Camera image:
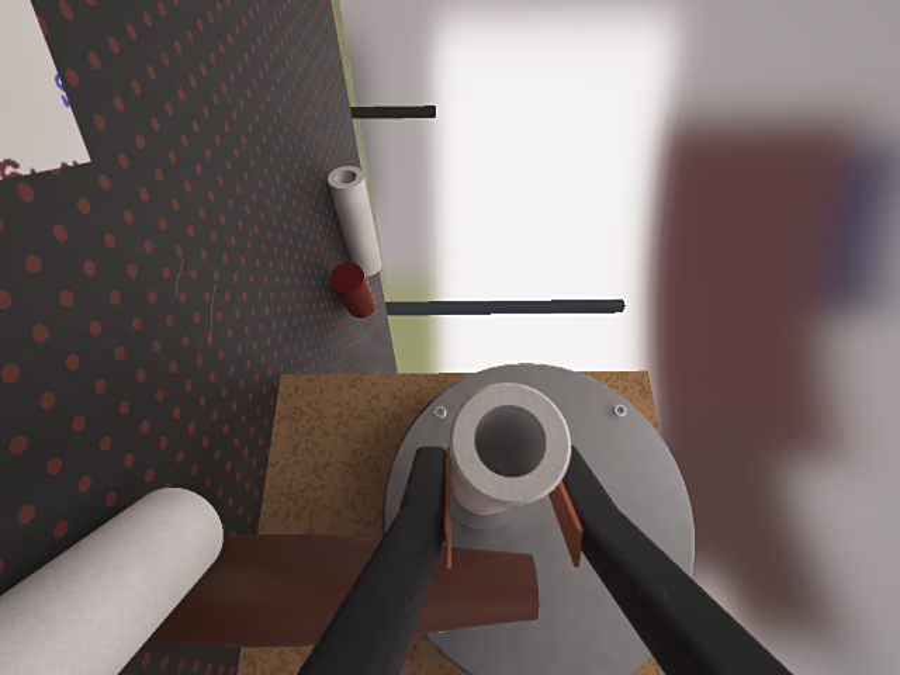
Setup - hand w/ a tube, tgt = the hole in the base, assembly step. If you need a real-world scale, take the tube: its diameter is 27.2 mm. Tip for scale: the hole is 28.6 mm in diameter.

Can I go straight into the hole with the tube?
Not yet. Move the tube 0.5 mm up in the image. Then push it straight in.
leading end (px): (483, 481)
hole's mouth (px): (484, 480)
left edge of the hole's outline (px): (451, 480)
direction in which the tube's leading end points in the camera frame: [0.01, 0.39, 0.92]
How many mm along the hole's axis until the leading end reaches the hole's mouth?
Unclear when looking along the axis: about 0 to 8 mm. A side view would help.
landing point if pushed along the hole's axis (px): (483, 482)
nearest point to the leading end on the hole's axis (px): (484, 479)
